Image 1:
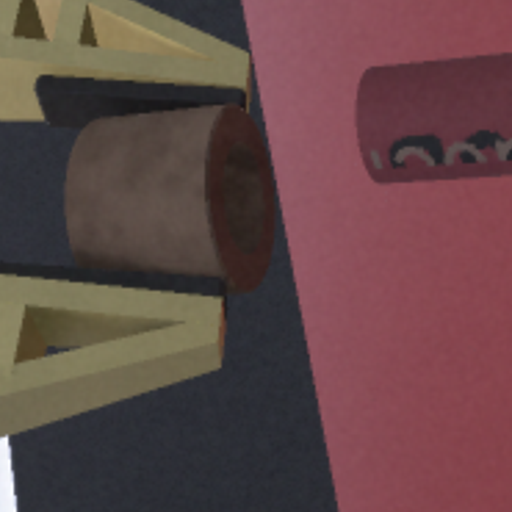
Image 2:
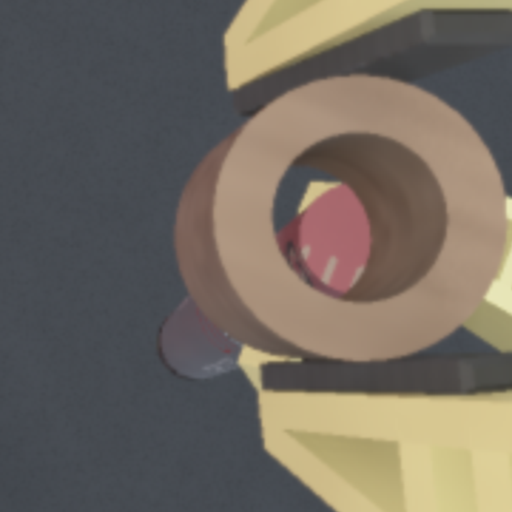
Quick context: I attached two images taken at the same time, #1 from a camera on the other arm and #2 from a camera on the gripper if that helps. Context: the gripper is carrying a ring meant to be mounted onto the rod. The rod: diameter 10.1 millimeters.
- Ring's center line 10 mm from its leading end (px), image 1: (150, 205)
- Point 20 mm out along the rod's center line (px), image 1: (175, 142)
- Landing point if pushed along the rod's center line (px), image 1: (405, 188)
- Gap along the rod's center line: 16.5 mm
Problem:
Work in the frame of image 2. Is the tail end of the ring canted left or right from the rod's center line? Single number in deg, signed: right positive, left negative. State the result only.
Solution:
5
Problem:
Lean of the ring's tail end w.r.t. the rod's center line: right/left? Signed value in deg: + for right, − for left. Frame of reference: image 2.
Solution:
5
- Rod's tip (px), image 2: (358, 237)
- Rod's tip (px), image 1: (377, 125)
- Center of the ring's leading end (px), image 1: (244, 197)
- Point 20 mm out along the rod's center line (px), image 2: (424, 195)
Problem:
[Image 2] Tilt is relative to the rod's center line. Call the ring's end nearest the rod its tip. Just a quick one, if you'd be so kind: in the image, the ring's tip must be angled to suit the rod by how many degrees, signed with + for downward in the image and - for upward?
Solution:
+4°
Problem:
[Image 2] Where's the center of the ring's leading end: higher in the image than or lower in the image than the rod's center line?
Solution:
Lower
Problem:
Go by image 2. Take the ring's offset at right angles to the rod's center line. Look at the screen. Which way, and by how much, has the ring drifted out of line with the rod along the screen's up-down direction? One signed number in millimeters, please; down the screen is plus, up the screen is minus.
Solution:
+2.3 mm
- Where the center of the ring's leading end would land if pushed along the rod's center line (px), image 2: (262, 265)
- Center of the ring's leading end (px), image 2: (296, 237)
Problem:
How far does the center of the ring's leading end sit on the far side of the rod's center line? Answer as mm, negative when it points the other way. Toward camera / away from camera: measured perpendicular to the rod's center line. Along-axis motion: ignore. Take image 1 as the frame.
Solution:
6.6
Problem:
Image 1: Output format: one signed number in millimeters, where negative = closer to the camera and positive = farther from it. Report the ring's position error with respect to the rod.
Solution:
6.6
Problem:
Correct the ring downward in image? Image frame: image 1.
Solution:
No
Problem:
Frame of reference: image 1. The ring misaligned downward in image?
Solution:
Yes
